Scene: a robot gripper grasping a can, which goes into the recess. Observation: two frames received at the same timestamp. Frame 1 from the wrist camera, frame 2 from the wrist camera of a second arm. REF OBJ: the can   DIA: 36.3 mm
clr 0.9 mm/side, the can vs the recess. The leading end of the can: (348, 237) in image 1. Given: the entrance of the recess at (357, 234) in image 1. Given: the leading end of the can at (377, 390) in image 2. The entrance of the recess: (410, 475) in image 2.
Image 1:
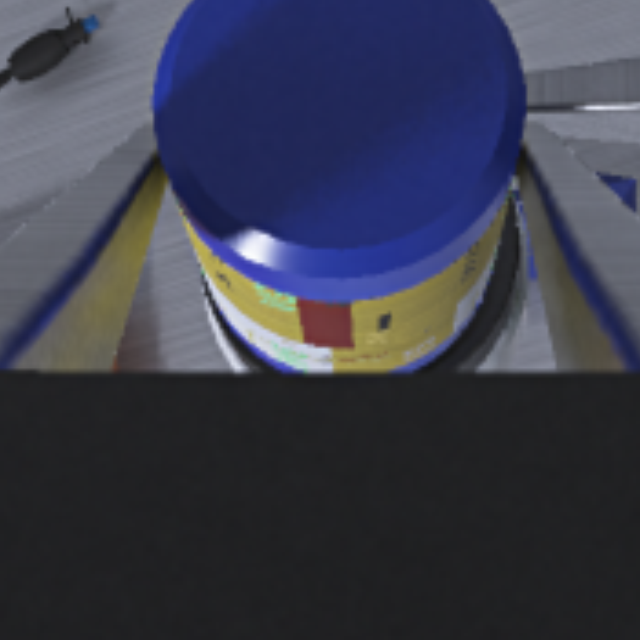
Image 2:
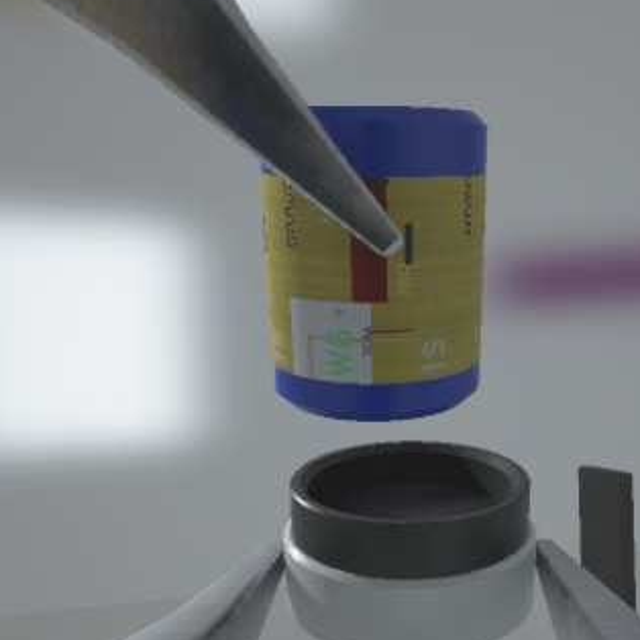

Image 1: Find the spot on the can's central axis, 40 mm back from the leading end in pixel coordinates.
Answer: (340, 108)
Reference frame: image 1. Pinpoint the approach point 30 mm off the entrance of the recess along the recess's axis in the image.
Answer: (333, 153)
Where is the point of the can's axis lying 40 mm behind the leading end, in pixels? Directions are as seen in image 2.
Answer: (374, 154)
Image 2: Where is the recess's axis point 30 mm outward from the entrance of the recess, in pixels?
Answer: (409, 315)
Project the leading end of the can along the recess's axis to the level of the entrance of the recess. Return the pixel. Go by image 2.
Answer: (379, 477)
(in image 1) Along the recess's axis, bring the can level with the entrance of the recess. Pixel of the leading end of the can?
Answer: (361, 276)
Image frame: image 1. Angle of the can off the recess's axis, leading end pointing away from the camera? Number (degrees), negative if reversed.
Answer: 1
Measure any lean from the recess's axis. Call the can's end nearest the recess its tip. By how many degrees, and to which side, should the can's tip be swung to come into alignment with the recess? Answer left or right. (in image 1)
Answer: 4 degrees, right
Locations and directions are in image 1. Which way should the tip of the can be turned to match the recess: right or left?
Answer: Right
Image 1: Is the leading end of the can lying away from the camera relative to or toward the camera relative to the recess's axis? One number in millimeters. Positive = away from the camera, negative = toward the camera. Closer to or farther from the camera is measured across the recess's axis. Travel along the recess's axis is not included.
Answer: -6
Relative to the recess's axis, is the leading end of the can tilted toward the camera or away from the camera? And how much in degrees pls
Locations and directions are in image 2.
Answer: Away, 5°
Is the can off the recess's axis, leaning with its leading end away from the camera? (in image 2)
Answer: Yes
